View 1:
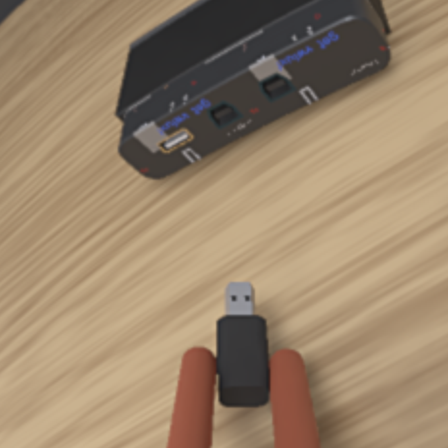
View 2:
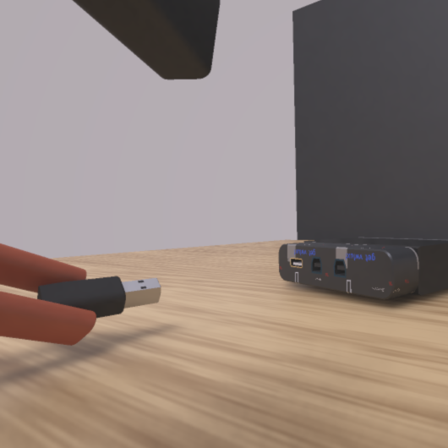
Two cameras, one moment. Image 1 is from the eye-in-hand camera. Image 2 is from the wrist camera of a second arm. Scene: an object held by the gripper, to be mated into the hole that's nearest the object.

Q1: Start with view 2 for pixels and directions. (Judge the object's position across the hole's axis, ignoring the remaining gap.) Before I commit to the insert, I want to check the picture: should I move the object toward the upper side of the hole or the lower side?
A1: Move it toward the upper side in the picture.
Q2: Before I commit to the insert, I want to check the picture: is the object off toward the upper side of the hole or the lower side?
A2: It's off toward the lower side in the picture.
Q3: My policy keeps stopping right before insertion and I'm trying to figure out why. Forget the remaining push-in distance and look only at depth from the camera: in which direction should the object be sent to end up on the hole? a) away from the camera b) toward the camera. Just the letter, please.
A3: a
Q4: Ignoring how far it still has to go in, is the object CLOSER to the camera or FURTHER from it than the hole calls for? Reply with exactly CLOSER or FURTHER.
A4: CLOSER
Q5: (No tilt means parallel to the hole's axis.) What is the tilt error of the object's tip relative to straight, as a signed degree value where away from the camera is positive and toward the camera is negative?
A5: +3°
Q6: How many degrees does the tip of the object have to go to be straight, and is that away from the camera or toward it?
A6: 3°, toward the camera
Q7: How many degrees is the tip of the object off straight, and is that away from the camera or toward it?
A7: 3°, away from the camera
